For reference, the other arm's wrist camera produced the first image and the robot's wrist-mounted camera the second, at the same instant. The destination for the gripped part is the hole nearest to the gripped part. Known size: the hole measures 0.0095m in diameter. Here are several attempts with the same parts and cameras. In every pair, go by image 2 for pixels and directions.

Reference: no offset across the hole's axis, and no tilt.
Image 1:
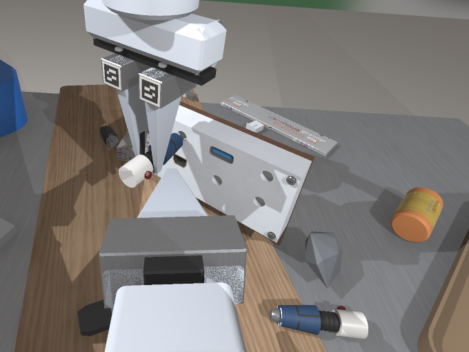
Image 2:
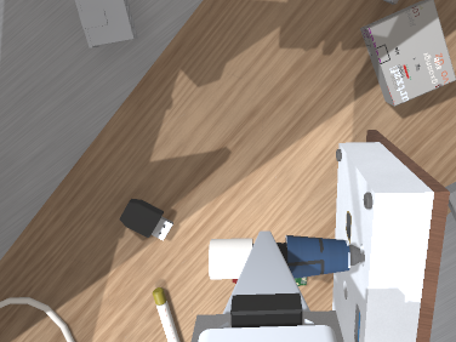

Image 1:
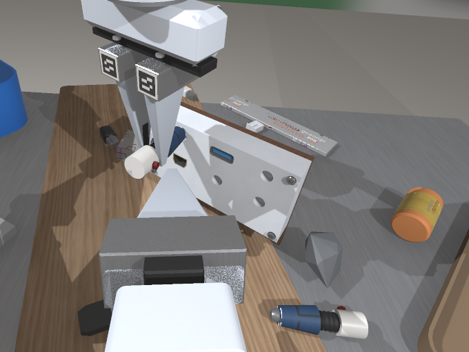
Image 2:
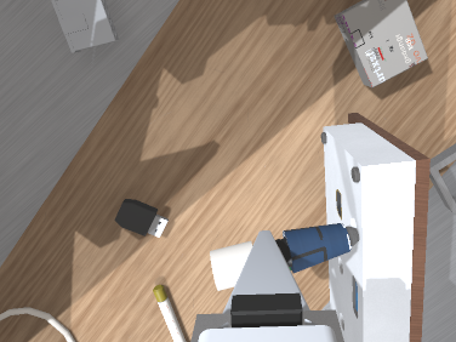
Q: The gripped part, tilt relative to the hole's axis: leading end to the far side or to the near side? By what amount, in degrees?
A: 1.9° to the far side
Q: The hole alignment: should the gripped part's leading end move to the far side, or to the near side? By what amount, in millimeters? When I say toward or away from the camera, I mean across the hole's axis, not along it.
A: 4.9 mm to the far side
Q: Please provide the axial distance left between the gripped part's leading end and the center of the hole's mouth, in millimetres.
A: 0.5

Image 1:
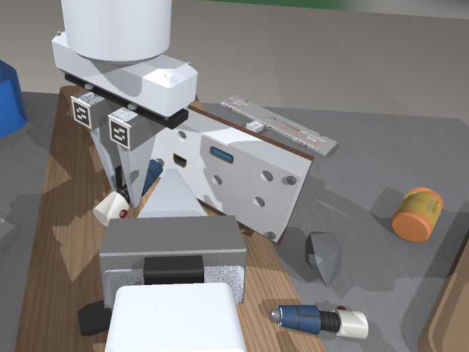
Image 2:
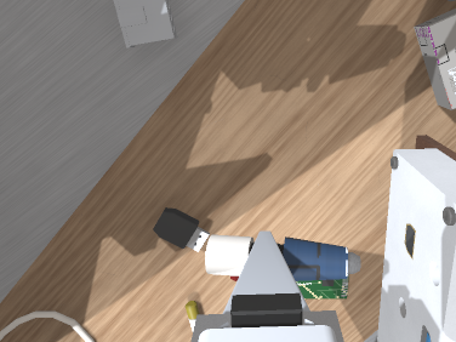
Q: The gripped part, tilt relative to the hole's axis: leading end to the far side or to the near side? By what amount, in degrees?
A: 7.0° to the near side
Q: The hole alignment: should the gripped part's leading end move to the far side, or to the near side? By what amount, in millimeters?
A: 8.0 mm to the near side
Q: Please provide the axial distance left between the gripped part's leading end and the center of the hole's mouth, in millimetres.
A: 28.2

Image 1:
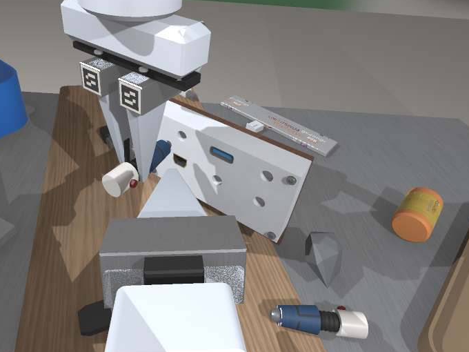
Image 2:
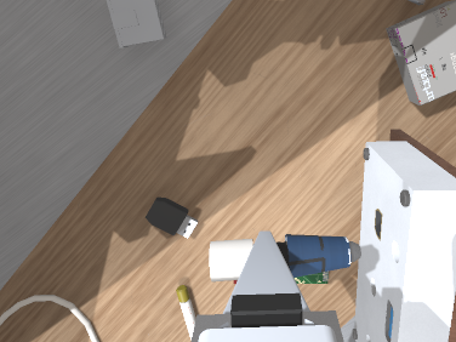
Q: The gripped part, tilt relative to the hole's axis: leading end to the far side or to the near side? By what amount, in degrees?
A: 1.2° to the far side
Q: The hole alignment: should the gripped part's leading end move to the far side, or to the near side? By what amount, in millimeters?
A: 1.3 mm to the far side
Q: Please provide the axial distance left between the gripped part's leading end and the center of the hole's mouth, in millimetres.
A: 16.8

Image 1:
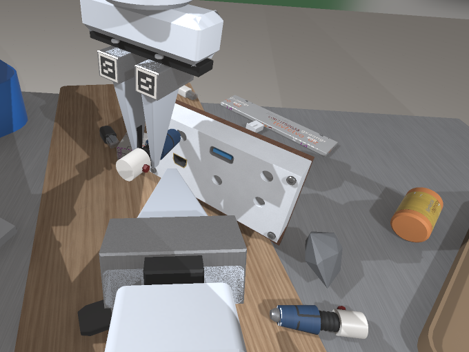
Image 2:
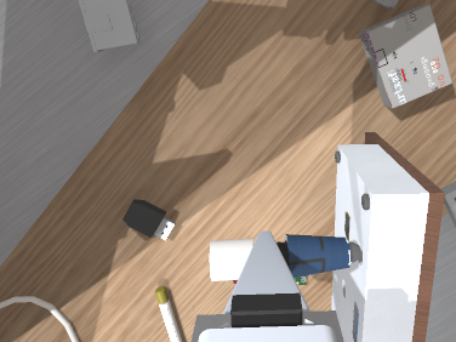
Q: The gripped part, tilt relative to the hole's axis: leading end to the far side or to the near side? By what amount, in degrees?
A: 1.7° to the far side
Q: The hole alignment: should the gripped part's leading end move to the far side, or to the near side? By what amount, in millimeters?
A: 3.8 mm to the far side
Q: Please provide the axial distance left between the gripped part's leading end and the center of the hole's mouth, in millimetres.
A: 1.2

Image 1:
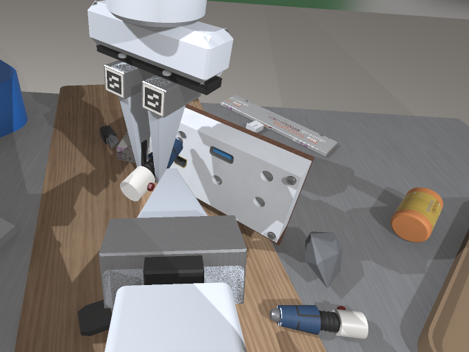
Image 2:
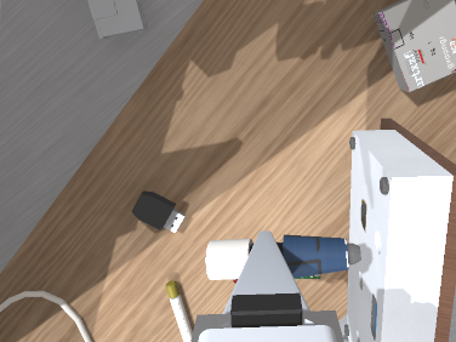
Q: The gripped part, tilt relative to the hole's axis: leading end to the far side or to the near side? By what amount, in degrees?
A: 6.3° to the near side
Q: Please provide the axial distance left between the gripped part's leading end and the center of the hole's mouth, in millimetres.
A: 8.1
